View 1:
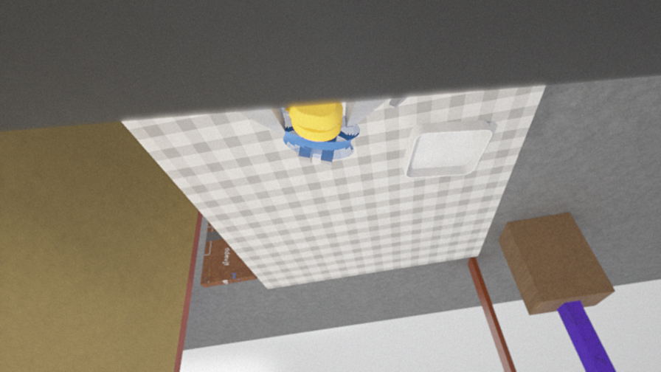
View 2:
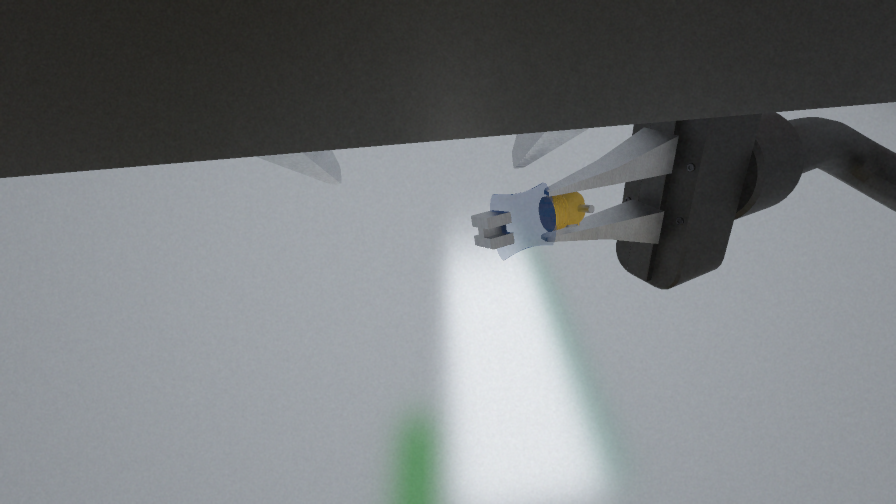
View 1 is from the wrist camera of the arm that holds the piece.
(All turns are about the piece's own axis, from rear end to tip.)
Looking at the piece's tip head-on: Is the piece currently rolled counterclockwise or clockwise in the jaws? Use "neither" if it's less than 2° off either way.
counterclockwise
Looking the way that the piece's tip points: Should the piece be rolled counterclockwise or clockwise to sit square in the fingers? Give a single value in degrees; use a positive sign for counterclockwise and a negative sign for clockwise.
16
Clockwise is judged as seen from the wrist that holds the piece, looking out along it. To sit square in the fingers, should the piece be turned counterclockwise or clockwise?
counterclockwise
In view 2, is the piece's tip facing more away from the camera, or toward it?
toward
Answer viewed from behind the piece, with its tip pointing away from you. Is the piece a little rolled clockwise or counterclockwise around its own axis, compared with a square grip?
clockwise
